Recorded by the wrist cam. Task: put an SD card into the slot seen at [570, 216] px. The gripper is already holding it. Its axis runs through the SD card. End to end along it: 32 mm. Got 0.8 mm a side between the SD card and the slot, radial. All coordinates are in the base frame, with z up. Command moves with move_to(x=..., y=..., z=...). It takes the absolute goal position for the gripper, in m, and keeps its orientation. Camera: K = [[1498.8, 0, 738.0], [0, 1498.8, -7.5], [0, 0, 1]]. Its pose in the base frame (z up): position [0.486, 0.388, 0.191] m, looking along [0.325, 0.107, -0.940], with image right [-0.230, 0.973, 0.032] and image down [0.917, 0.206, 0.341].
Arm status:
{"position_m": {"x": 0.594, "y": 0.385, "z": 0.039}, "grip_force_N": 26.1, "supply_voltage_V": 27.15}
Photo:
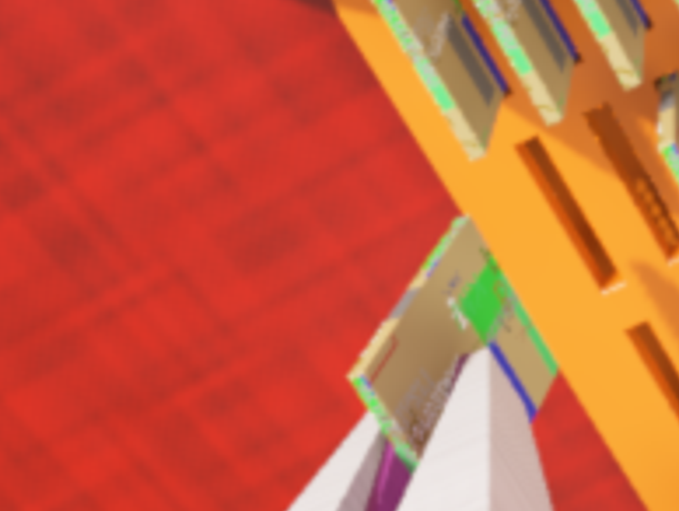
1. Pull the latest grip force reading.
26.1 N
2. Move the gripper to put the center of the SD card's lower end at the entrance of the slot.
move_to(x=0.591, y=0.391, z=0.023)
